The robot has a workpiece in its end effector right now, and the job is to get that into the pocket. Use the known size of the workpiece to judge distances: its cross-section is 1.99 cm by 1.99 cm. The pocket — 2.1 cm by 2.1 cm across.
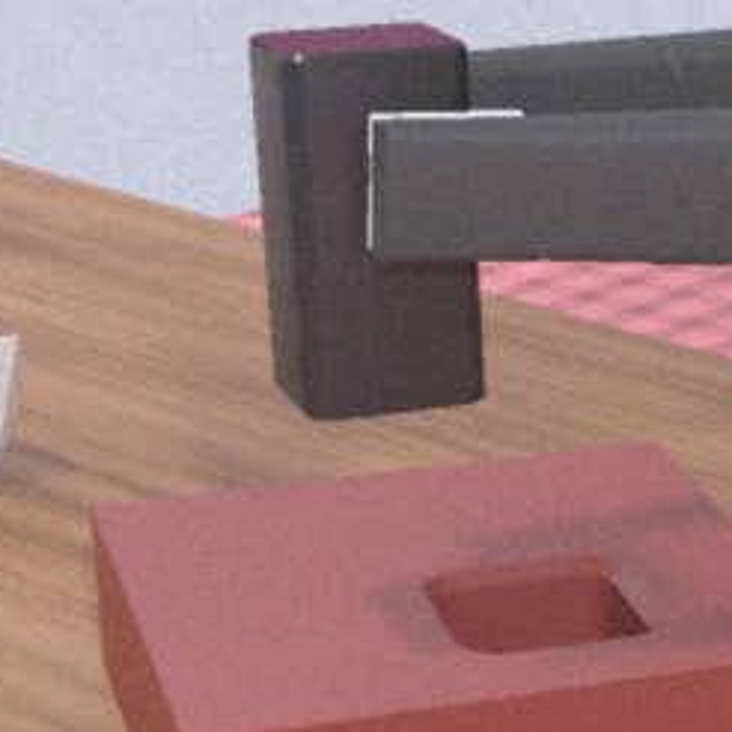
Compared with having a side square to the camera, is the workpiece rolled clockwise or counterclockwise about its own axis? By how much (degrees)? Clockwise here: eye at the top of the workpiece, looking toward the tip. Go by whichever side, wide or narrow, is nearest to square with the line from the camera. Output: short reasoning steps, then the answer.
Across its tip, its midline runs from (293, 402) to (463, 381)
Square to the camera, that would run from (291, 397) to (466, 386)
So it's rolled about 13° counterclockwise
Final answer: 13° counterclockwise
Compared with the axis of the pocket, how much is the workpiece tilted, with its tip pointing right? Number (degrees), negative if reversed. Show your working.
Tip at (379, 391)
30 mm back along its center line: (361, 118)
If it were straight, that would be at (367, 123)
The difference has a component of 6.9 px left
At about 9.57 px/mm, that's 6.9 / 9.57 = 0.7 mm
Its top leans asin(0.7 / 30) = 1° that way, so its tip points right
Final answer: 1
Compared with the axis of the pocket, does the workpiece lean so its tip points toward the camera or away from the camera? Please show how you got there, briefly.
If it were straight, the workpiece would be seen about 71° from end-on
It's seen about 75° from end-on
Its top leans 75 - 71 = 4° away from the camera, so its tip points toward the camera
Final answer: Toward
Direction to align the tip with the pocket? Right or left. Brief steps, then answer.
Tip at (379, 391), pocket at (543, 602)
Gap along the axis ≈ 27.3 mm
Pushed straight in, it lands at (389, 620)
Its miss has a component of 154.6 px left
Scale that way ≈ 8.88 px/mm
Offset = 154.6 / 8.88 = 17.4 mm
Final answer: Right
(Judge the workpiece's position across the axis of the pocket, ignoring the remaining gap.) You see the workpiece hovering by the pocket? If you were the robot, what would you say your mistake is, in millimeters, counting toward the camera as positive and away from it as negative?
+3.5 mm
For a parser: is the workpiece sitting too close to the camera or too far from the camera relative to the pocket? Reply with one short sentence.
It is too close to the camera.
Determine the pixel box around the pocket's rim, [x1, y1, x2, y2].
[431, 557, 659, 651]
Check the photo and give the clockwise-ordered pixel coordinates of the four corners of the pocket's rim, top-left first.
(431, 579), (604, 557), (659, 625), (477, 651)
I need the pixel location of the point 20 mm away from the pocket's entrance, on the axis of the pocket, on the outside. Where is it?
(539, 438)
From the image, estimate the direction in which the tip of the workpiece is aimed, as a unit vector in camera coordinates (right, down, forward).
[0.02, 0.95, 0.30]
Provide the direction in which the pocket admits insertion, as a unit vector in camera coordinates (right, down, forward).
[-0.02, 0.93, 0.37]
